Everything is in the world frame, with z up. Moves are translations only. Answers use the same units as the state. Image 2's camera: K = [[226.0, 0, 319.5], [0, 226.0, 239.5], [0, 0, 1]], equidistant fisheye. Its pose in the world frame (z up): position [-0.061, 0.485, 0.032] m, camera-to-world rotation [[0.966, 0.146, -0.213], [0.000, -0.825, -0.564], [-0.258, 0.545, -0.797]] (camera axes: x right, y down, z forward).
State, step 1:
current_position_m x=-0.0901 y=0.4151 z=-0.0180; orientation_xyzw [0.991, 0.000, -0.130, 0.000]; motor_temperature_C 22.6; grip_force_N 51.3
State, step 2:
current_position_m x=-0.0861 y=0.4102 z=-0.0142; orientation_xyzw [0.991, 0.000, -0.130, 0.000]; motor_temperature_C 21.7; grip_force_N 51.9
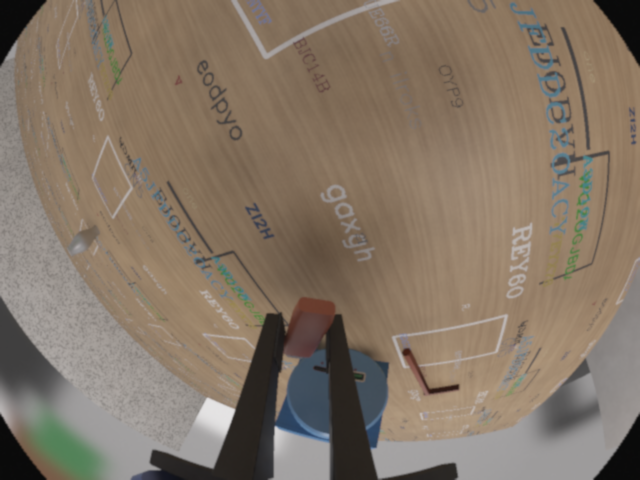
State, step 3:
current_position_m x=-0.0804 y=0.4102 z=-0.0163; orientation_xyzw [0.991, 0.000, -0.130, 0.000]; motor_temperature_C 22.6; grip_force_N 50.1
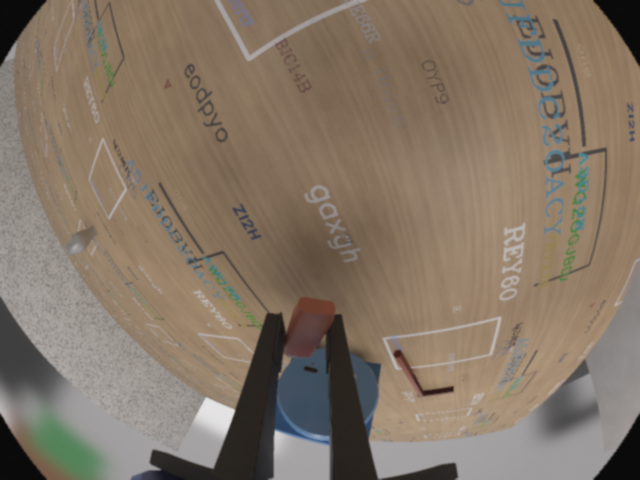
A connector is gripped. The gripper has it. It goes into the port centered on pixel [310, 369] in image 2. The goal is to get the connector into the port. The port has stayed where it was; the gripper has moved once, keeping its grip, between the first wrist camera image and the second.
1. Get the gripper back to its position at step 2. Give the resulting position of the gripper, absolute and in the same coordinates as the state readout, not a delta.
x=-0.0861 y=0.4102 z=-0.0142
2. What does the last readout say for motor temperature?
22.6 C
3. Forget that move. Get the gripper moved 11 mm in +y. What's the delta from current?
x=0.0000 y=0.0110 z=0.0000
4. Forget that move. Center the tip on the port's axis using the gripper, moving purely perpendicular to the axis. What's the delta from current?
x=0.0033 y=0.0000 z=-0.0104
